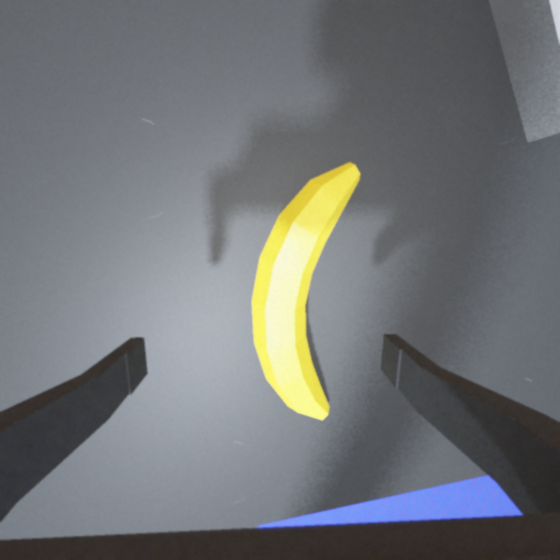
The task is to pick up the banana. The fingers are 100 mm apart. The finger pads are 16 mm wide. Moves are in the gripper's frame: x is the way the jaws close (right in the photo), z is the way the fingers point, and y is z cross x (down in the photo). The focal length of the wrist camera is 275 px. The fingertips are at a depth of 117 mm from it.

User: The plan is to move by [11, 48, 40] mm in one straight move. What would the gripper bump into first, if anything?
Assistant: Nothing

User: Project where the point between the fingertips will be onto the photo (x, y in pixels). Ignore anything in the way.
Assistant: [285, 396]

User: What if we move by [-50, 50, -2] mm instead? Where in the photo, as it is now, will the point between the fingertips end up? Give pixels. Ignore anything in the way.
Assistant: [153, 461]

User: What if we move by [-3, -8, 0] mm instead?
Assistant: [258, 335]
